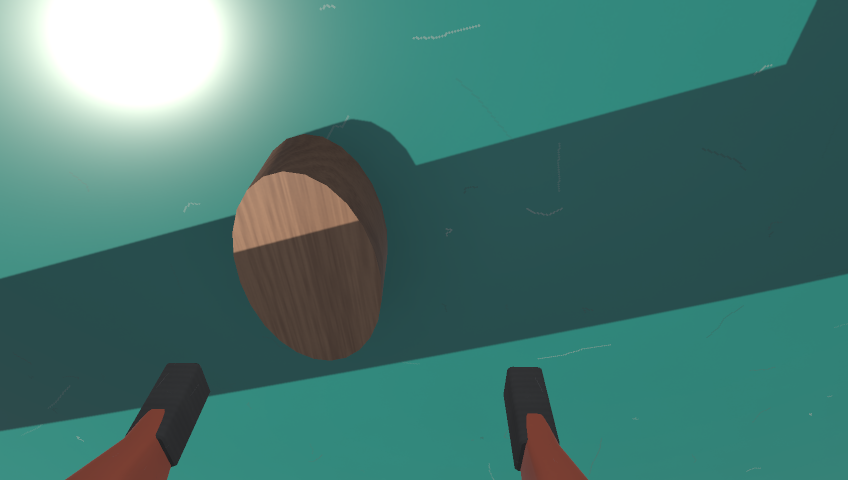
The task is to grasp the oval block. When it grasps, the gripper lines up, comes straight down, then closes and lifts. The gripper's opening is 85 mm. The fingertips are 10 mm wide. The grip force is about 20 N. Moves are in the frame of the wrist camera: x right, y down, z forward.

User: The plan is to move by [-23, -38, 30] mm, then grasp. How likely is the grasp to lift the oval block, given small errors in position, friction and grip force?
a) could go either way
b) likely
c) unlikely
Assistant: b

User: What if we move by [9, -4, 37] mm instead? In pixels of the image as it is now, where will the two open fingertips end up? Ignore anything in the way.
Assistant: [276, 338] and [512, 341]

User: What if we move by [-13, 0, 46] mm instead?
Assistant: [227, 342] and [450, 345]

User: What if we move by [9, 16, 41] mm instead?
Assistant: [282, 389] and [511, 392]

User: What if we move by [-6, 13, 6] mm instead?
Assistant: [194, 416] and [480, 419]
